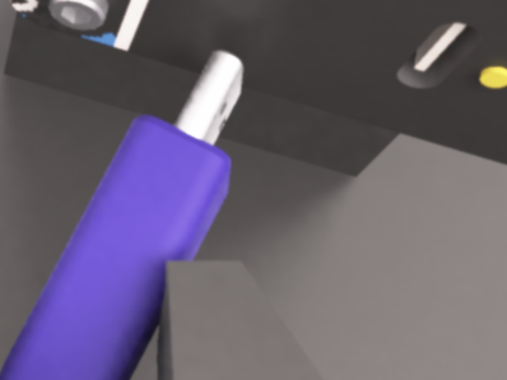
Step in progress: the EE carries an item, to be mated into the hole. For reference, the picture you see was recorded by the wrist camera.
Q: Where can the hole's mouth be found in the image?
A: [437, 57]
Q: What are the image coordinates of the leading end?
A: [228, 71]
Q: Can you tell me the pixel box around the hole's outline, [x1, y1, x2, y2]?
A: [397, 23, 480, 87]
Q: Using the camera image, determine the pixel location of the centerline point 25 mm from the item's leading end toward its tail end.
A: [73, 363]
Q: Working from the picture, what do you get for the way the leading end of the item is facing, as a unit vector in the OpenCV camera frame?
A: [0.47, -0.88, 0.09]
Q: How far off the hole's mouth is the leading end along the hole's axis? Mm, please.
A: 1.0 mm
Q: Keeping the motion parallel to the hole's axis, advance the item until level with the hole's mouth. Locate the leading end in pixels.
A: [230, 59]
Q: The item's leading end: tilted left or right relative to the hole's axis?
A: Right
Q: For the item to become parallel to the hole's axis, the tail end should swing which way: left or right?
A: Right
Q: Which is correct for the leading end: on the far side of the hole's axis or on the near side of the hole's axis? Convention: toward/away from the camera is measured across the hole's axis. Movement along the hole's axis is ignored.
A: Far side
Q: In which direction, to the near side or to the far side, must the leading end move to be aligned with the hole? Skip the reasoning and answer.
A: Near side
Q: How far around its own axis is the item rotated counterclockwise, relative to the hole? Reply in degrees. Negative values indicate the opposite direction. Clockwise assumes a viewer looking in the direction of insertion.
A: +11.1
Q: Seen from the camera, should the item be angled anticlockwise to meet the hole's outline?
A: No
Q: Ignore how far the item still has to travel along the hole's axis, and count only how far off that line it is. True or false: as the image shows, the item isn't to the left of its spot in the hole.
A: False
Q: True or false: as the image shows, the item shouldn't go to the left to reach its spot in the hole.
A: True
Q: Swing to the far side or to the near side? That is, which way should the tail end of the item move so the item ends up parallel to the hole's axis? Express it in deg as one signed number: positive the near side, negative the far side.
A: +10.2
